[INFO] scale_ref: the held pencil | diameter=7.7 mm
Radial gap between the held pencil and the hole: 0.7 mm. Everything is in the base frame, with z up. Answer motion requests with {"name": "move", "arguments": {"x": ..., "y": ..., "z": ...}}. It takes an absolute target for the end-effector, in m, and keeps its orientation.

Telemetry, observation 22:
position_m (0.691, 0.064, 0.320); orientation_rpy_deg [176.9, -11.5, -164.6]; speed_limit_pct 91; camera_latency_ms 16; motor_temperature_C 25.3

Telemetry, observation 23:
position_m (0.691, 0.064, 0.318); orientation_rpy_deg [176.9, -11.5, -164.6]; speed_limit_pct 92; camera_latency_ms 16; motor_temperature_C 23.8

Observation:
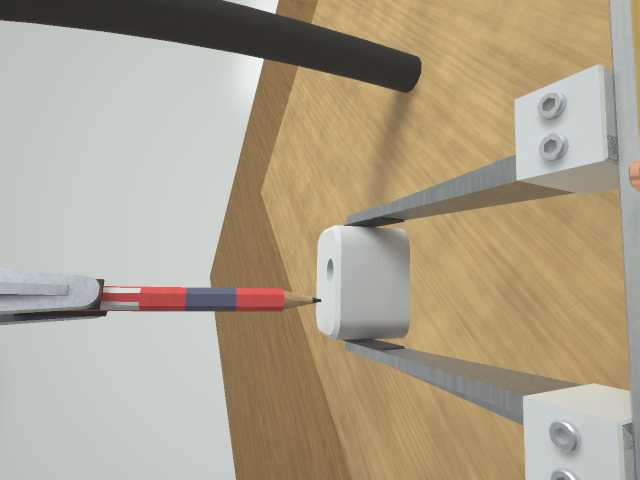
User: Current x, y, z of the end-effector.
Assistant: (0.691, 0.064, 0.318)
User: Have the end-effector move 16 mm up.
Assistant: {"name": "move", "arguments": {"x": 0.691, "y": 0.064, "z": 0.334}}
